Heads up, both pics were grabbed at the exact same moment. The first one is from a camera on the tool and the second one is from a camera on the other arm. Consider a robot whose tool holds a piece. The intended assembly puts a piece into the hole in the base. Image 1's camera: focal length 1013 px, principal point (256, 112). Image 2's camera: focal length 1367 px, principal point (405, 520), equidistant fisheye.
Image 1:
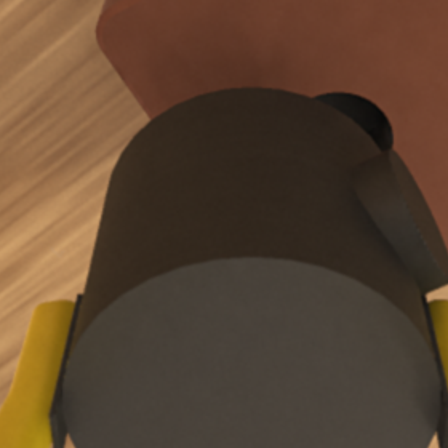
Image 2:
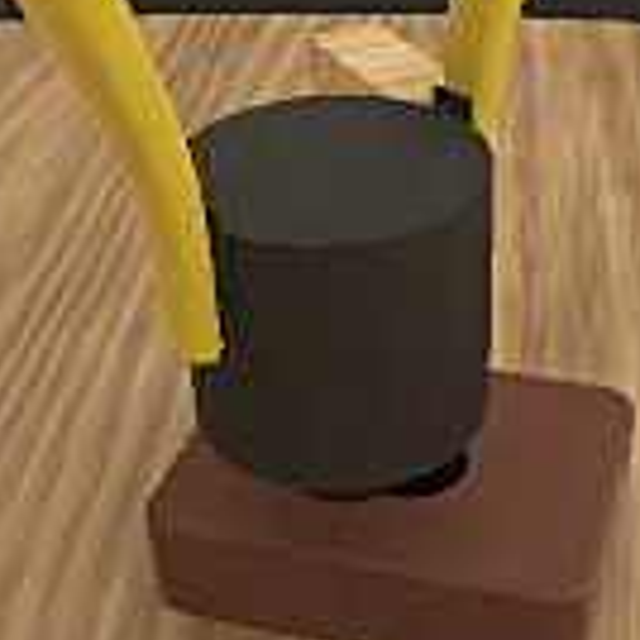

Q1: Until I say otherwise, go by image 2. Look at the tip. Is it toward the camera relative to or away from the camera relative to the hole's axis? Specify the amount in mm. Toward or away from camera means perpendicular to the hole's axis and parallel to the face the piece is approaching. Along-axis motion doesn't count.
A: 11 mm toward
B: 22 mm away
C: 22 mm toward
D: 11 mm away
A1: A
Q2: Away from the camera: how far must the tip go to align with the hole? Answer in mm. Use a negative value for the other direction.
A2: 11
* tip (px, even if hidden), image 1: (251, 166)
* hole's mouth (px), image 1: (336, 142)
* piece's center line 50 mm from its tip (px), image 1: (251, 359)
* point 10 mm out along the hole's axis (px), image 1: (340, 171)
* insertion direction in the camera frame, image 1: [0.00, -0.48, 0.88]
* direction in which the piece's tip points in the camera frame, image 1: [0.00, -0.48, 0.88]
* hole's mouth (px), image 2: (410, 459)
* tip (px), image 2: (346, 469)
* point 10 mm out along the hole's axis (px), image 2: (409, 416)
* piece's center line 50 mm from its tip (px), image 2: (332, 216)
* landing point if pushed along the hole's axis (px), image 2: (348, 501)
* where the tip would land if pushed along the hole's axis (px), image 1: (251, 145)
